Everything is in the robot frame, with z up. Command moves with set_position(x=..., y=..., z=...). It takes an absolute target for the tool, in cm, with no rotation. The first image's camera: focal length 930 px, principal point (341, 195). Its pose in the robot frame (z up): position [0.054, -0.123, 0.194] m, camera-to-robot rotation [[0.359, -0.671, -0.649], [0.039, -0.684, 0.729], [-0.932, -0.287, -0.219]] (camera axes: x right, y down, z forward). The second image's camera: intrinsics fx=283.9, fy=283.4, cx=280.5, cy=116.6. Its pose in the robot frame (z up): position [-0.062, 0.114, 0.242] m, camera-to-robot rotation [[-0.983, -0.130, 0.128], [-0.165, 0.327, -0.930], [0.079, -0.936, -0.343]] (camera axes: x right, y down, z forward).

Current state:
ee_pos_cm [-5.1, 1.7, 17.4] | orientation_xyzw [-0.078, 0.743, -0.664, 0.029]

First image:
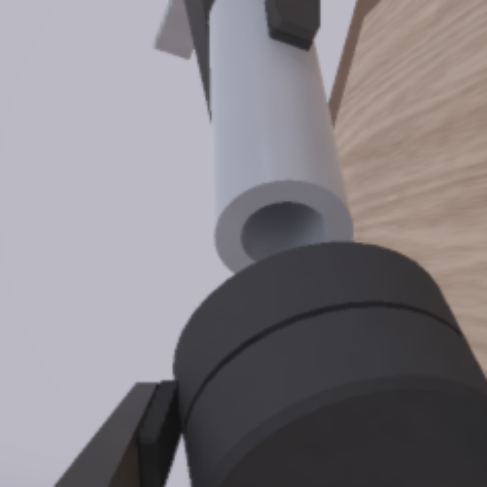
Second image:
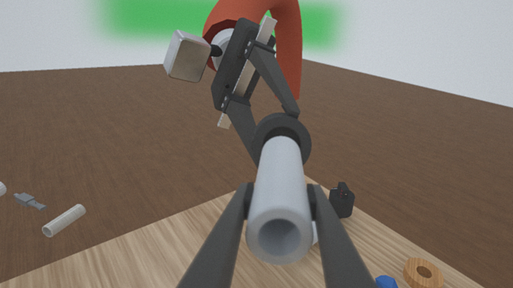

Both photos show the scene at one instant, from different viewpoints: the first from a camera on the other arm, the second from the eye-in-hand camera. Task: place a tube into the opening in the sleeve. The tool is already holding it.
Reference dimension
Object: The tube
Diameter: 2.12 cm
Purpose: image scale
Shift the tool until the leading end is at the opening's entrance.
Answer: set_position(x=-4.8, y=-0.5, z=16.9)
